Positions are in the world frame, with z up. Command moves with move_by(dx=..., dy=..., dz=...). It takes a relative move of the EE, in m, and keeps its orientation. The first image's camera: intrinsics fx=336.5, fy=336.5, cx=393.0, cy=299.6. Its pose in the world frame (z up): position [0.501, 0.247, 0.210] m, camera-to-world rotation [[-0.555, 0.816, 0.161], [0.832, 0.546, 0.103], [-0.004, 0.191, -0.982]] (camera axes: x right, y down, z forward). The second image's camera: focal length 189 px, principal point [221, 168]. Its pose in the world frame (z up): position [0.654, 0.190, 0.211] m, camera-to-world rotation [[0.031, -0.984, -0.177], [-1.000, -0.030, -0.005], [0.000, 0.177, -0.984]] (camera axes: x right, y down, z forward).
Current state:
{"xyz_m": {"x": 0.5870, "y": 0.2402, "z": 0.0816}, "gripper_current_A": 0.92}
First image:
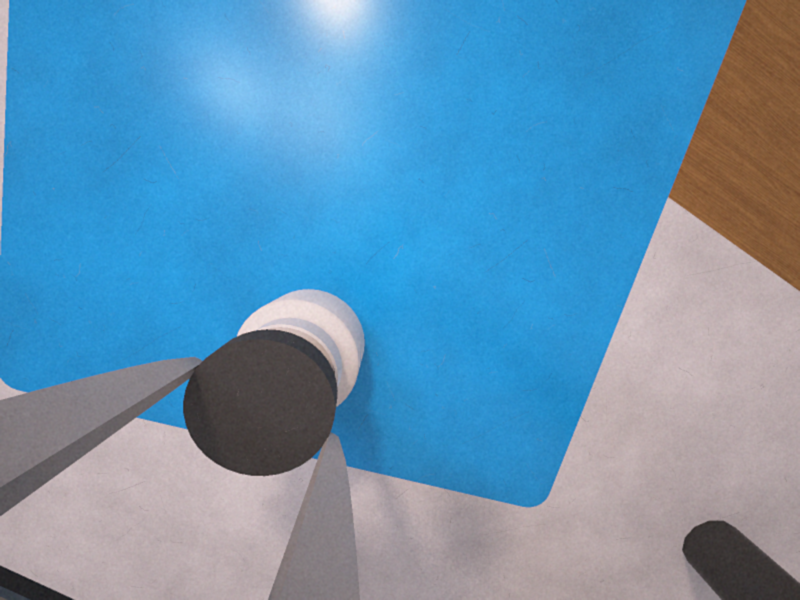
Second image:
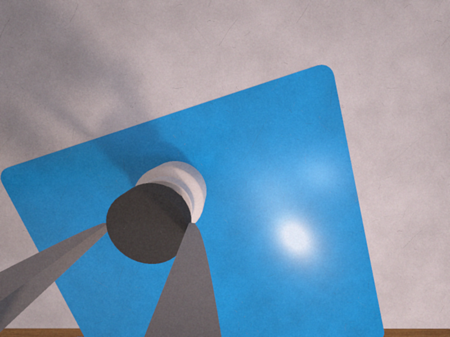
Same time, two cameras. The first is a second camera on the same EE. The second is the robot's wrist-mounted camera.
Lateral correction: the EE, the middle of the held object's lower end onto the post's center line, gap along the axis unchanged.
move_by(dx=0.0001, dy=0.0001, dz=0.0000)
